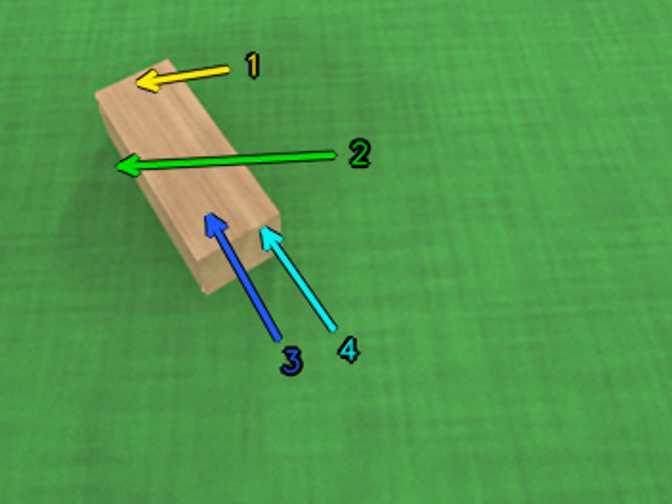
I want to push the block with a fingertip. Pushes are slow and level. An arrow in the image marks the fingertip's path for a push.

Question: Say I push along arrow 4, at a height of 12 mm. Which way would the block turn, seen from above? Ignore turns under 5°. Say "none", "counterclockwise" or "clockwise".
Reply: none
